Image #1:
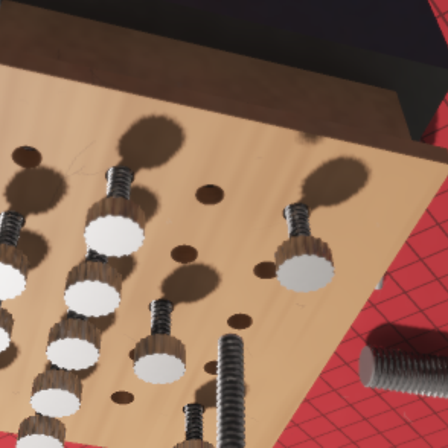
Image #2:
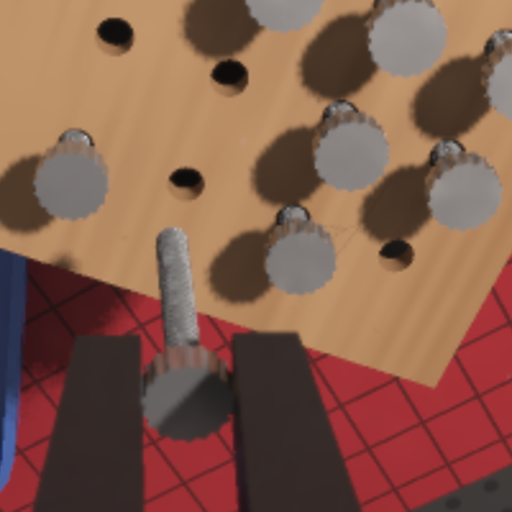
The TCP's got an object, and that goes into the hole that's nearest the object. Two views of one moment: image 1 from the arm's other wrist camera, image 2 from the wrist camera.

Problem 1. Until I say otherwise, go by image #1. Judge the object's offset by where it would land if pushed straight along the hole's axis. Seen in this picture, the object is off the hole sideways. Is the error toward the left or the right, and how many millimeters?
Toward the right, 1.9 mm
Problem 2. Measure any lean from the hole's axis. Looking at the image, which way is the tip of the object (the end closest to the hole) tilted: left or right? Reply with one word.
right
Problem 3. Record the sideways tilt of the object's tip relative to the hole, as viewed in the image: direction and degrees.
Right, 2°
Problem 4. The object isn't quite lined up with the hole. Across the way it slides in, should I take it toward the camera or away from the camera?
toward
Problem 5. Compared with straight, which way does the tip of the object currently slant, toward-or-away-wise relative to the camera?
Away from the camera
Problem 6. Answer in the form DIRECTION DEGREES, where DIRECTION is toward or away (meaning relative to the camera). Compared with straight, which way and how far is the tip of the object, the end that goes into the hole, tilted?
away 2
